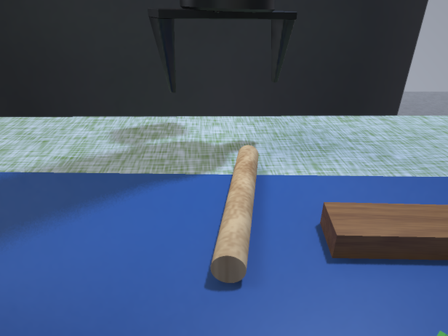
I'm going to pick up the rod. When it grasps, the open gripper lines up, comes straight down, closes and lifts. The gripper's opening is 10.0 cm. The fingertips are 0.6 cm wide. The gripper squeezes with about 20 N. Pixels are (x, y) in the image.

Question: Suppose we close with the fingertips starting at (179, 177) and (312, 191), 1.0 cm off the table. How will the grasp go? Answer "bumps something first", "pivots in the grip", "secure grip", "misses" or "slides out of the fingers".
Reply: secure grip
